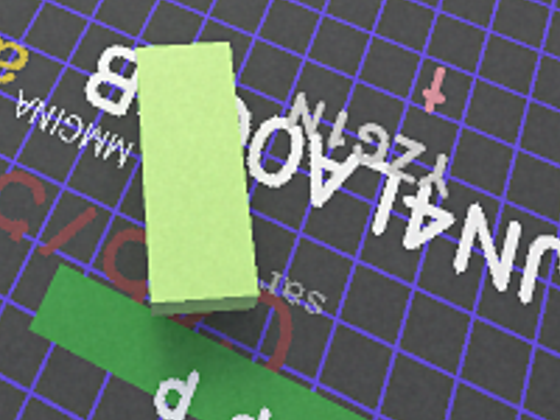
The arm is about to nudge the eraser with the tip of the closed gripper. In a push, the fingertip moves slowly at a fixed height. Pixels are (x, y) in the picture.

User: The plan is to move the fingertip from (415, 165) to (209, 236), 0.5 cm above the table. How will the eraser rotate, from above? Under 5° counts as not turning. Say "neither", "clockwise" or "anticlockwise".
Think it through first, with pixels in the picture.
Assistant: In the picture, it goes mostly left.
The center of mass is at (192, 171).
The push's line passes below the center of mass.
Pushing left, below the center of mass, turns it clockwise.
Answer: clockwise
